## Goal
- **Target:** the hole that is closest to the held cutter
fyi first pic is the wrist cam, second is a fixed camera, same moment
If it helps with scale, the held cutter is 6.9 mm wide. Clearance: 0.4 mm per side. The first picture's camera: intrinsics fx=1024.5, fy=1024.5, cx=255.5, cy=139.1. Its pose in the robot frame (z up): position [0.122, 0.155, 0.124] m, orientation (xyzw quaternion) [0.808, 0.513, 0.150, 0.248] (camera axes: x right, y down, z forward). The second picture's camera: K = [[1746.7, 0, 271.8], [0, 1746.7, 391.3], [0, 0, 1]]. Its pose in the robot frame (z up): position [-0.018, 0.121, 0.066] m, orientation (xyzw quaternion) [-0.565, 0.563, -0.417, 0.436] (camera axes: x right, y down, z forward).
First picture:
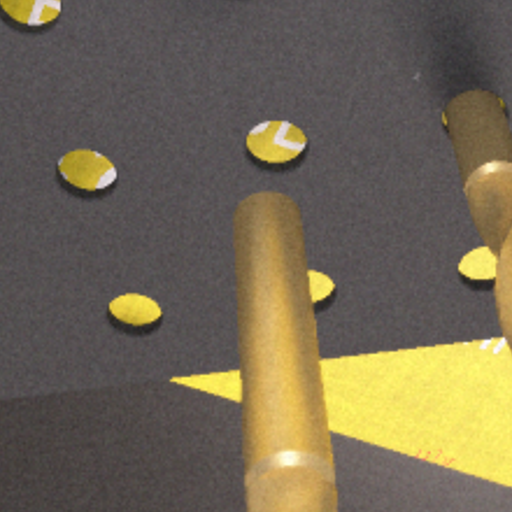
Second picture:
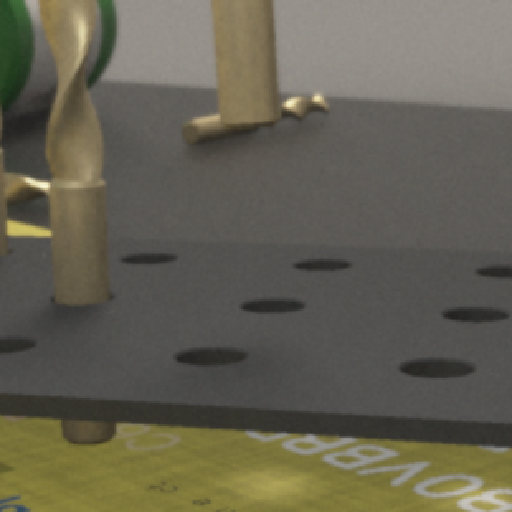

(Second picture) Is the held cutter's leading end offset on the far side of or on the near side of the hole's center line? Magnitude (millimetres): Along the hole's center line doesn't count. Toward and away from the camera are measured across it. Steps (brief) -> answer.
The second picture: leading end at (250, 126), hole at (273, 305)
The first picture: leading end at (266, 214), hole at (276, 147)
Let g be the gap along the axis, d the offset away from the second picture's camera, and s the offset to the right in the second picture
s ≈ -2.1 mm
In the second picture it looks 20.3 mm out along the axis: 0.97 g + 0.22 d = 20.3
In the first picture it looks 6.8 mm out along the axis: 0.56 g + 0.74 d + 0.36 s = 6.8
Solving: g = 22.5 mm, d = -6.8 mm
So: near side, 6.8 mm
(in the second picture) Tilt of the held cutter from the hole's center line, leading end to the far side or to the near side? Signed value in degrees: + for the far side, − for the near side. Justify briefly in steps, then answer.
If it were straight, the held cutter would be seen about 83° from end-on
It's seen about 85° from end-on
Its rear end leans 85 - 83 = 2° to the far side, so its leading end points to the near side
So: -2
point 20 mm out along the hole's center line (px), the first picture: (277, 251)
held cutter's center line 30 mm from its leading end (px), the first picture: (287, 453)
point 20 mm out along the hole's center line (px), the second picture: (269, 139)
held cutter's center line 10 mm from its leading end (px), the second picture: (244, 36)
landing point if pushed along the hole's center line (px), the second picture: (255, 318)
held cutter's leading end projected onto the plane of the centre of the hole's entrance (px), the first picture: (267, 100)
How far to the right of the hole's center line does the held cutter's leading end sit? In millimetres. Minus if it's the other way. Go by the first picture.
-1.1
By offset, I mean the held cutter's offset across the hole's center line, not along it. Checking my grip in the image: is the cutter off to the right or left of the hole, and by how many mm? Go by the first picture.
Left, 1.1 mm
